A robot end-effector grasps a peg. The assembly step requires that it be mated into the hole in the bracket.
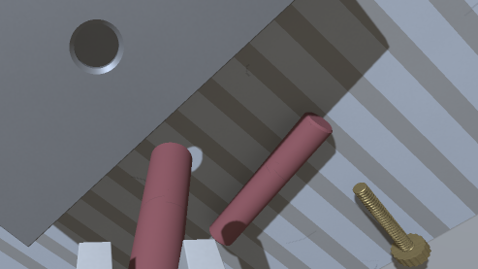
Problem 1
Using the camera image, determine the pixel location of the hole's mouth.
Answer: (96, 47)
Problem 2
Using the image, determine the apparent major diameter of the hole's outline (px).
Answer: 46
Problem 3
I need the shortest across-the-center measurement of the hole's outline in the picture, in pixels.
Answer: 45
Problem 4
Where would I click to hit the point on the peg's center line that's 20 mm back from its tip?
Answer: (163, 212)
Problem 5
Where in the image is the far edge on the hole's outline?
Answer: (103, 68)
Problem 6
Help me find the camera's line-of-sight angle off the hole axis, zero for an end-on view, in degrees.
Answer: 13
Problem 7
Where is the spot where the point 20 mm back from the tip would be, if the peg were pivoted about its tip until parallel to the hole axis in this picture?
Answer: (186, 195)
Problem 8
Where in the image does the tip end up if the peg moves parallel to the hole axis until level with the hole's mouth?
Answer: (169, 151)
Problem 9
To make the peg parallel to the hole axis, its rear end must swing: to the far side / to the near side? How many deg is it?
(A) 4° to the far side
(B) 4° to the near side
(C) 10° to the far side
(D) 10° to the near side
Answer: D
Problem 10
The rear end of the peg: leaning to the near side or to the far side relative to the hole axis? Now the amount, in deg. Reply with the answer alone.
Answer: 10° to the far side
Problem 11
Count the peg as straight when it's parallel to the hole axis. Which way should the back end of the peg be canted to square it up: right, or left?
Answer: It should be canted right.
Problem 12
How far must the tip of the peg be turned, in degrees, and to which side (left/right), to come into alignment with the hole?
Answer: 17 degrees, left
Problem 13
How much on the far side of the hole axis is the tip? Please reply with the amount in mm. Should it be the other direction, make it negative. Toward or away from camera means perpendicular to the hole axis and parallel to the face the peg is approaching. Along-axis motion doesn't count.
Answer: 31.4
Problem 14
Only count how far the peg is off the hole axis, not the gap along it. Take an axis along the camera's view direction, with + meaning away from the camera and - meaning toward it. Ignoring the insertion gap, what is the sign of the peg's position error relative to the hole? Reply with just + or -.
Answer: +
